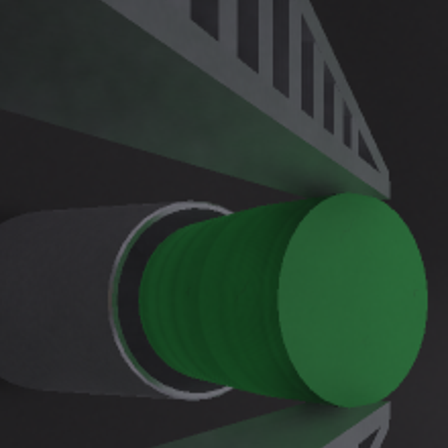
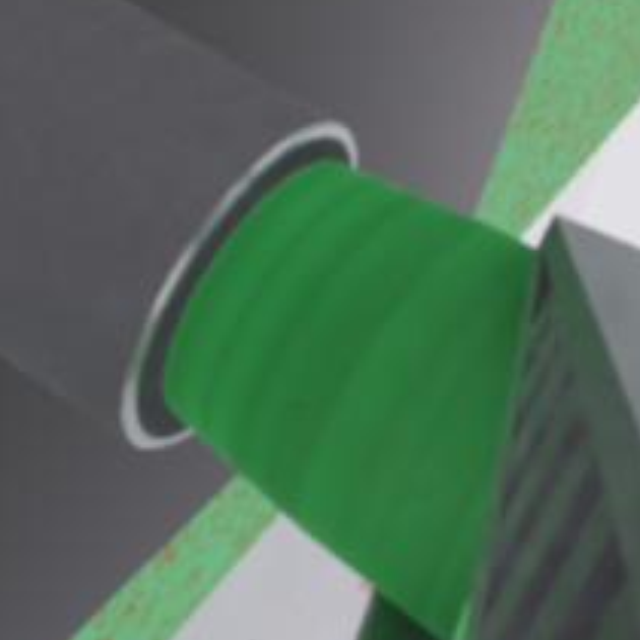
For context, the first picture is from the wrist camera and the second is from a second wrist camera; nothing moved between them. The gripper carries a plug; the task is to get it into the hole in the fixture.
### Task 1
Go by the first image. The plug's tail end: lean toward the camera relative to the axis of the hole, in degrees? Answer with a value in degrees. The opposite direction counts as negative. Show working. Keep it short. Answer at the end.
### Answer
Leading end at [214, 300]
30 mm back along its center line: [344, 300]
If it were straight, that would be at [349, 300]
The difference has a component of 4.5 px toward the camera
At about 4.12 px/mm, that's 4.5 / 4.12 = 1.1 mm
Its tail end leans asin(1.1 / 30) = 2° that way, so its leading end points away from the camera
Final answer: 2
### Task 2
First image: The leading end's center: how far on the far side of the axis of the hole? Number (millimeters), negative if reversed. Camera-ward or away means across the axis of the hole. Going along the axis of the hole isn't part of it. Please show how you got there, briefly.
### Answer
The first image: leading end at [214, 300], hole at [206, 300]
The second image: leading end at [264, 288], hole at [252, 287]
Let g be the gap along the axis, d the offset away from the first image's camera, and s the offset downward in the first image
s ≈ 0.1 mm
In the first image it looks 1.3 mm out along the axis: 0.65 g + 0.76 d = 1.3
In the second image it looks 1.0 mm out along the axis: 0.94 g + 0.29 d + 0.16 s = 1.0
Solving: g = 0.7 mm, d = 1.1 mm
Final answer: 1.1
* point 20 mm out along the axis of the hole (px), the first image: [293, 300]
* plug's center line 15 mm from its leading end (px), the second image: [391, 369]
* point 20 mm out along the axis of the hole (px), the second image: [428, 395]
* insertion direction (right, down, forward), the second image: [-0.85, -0.47, 0.22]
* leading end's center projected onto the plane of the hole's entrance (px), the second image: [258, 284]
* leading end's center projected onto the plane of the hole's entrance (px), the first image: [211, 300]
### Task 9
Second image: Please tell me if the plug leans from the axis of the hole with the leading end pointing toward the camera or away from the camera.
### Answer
away
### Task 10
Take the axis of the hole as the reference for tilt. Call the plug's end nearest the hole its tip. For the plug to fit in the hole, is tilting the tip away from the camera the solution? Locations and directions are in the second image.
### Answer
No
